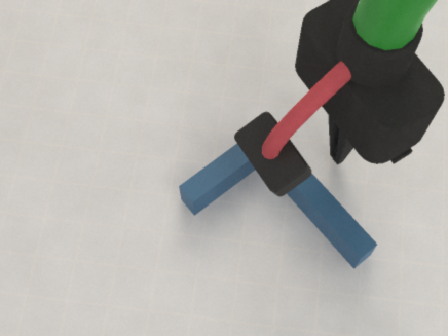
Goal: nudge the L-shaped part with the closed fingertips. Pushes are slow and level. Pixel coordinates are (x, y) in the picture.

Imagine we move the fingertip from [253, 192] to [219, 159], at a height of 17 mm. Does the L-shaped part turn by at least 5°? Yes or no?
Yes
